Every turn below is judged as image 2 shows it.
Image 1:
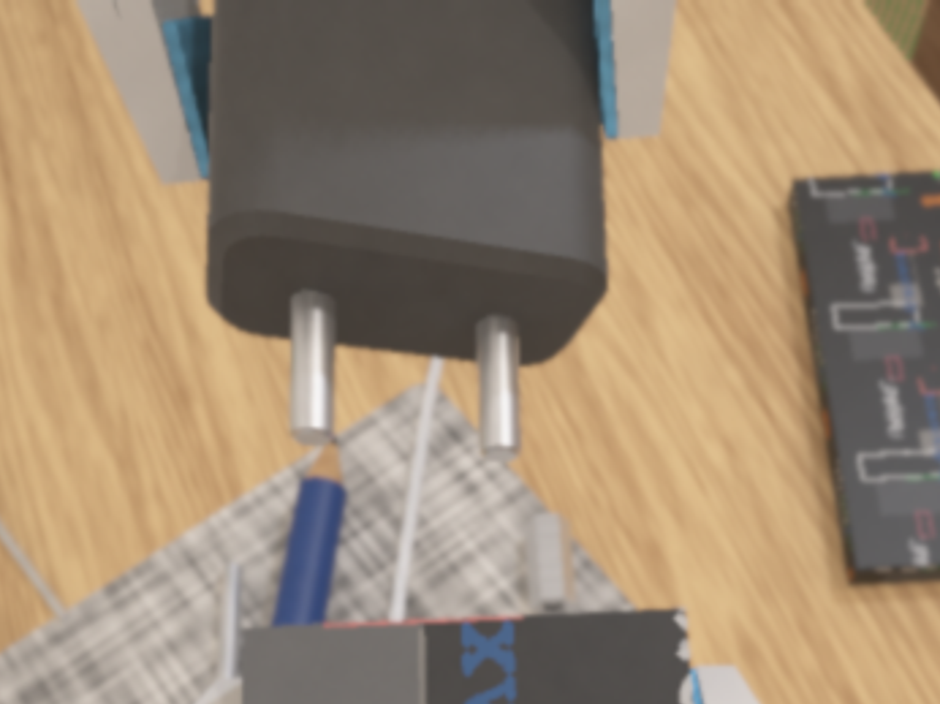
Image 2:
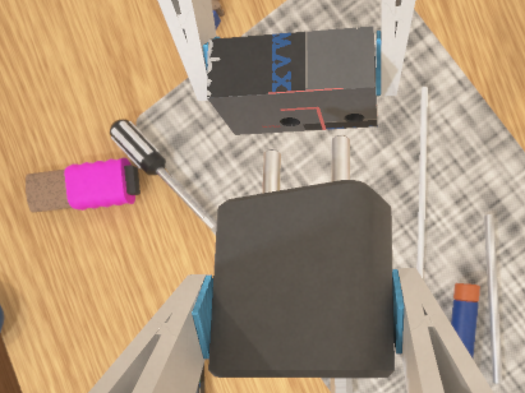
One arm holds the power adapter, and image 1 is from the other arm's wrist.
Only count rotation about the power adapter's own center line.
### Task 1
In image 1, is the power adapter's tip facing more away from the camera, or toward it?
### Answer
toward
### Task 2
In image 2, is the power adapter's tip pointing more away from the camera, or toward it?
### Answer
away
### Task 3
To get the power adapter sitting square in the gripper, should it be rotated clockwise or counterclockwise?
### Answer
clockwise
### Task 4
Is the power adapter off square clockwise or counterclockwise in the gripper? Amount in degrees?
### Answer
counterclockwise, 23°
